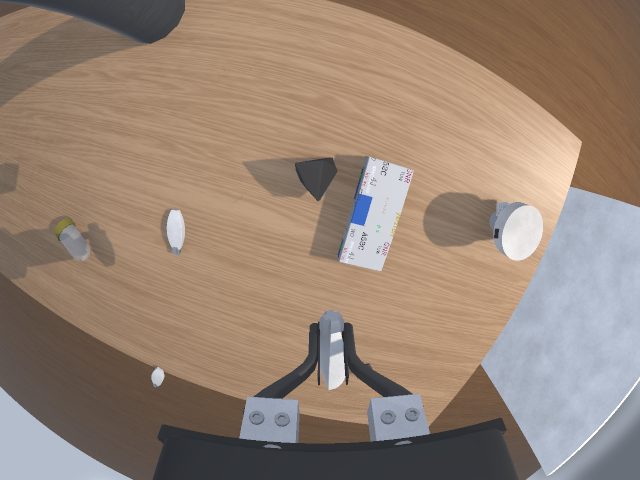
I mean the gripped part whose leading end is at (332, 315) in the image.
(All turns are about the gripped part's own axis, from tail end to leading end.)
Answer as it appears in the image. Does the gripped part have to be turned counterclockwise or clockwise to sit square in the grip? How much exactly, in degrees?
clockwise, 18°
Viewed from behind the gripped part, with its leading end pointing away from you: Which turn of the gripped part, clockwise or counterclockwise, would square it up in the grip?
counterclockwise
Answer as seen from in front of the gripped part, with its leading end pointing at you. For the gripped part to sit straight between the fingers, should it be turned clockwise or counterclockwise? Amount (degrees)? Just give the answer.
clockwise, 18°
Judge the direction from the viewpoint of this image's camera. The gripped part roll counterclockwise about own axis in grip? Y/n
yes
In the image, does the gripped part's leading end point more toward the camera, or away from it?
toward
